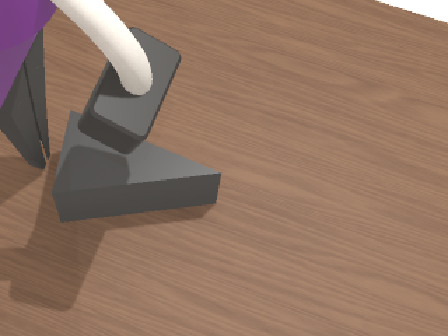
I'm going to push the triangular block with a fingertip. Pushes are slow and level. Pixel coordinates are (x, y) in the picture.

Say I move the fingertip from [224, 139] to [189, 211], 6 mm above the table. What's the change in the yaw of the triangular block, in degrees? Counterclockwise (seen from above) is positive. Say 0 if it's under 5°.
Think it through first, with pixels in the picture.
In the picture, it goes mostly down.
The center of mass is at [116, 174]. Projected to the push's height, it's at [117, 185].
The push's line passes right of the center of mass.
Pushing down, right of the center of mass, turns it clockwise.
Answer: -24
